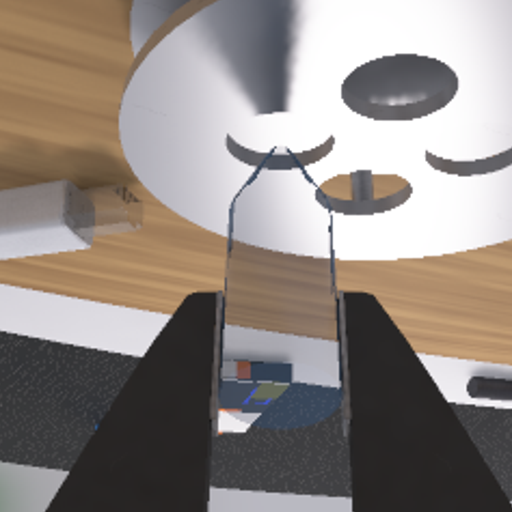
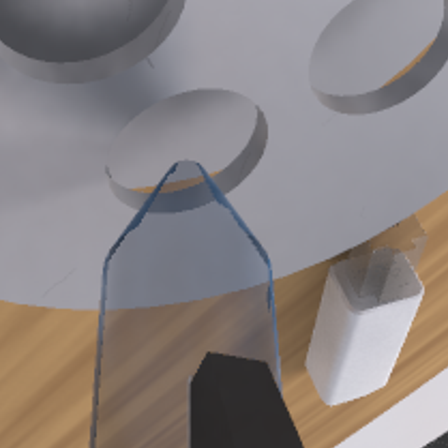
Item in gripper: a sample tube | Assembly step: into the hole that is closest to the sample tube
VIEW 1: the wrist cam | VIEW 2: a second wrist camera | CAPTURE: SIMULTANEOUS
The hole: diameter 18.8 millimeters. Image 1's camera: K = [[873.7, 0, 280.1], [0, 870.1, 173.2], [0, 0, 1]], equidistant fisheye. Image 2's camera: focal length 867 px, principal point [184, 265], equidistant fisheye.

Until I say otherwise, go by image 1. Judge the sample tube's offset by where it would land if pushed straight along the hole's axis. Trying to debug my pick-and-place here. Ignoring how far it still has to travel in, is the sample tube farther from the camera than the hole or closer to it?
Closer
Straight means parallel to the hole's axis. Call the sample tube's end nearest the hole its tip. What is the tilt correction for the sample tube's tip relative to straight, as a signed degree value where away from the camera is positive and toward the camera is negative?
-19°
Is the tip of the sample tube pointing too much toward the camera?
No
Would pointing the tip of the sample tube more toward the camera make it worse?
No
